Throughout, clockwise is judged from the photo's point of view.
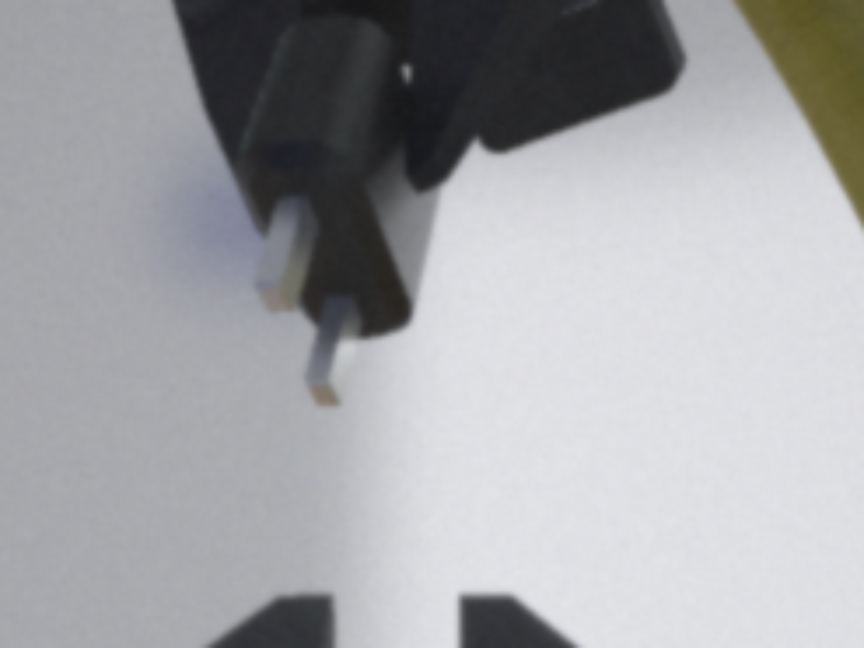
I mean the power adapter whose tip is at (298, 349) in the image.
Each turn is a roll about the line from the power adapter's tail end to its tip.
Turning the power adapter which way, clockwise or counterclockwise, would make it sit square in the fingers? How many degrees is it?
counterclockwise, 15°
